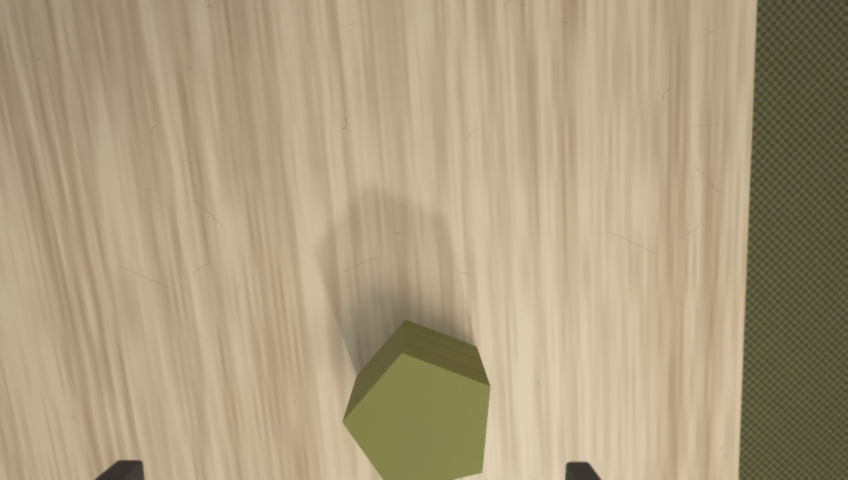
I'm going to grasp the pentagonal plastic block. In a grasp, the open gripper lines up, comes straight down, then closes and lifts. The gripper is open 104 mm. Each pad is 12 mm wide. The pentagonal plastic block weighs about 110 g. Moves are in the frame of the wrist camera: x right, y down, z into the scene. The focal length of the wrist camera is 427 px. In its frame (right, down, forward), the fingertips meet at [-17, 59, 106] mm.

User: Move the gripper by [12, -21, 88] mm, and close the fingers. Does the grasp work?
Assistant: No
